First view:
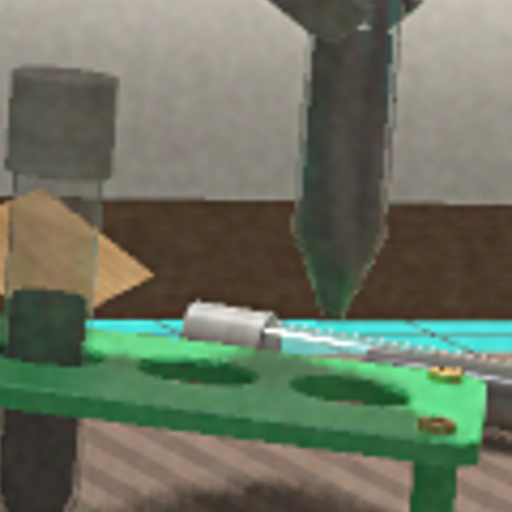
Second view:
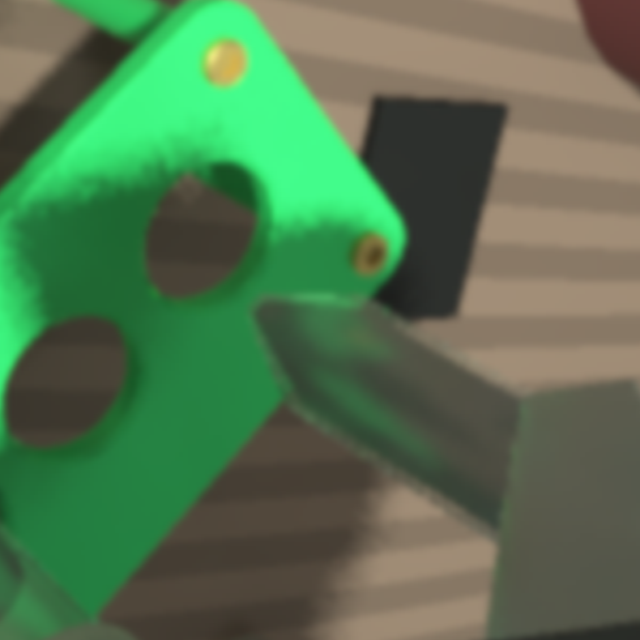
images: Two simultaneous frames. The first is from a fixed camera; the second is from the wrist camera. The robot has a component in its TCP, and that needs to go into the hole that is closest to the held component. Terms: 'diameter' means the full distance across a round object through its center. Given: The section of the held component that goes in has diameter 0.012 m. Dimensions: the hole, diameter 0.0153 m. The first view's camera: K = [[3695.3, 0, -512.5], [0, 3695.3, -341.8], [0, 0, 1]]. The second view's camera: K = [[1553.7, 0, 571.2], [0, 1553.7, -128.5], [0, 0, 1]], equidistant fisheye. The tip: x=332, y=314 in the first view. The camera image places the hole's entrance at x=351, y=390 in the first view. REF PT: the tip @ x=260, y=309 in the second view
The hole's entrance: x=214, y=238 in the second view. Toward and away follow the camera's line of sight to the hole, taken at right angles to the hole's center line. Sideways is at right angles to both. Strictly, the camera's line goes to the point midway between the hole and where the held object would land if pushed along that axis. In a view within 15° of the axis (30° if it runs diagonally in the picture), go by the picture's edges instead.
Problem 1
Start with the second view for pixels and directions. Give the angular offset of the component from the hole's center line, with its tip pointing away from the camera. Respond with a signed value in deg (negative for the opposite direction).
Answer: 0.0
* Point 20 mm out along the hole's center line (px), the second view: x=343, y=319
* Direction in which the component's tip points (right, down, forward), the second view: [-0.73, -0.19, 0.66]
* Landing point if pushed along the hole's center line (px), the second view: x=199, y=269
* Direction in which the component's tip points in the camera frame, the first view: [-0.07, 1.00, 0.04]
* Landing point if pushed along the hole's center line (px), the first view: x=326, y=389
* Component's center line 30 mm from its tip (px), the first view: x=349, y=88
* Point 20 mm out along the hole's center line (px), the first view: x=363, y=240
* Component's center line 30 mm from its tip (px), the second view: x=486, y=451
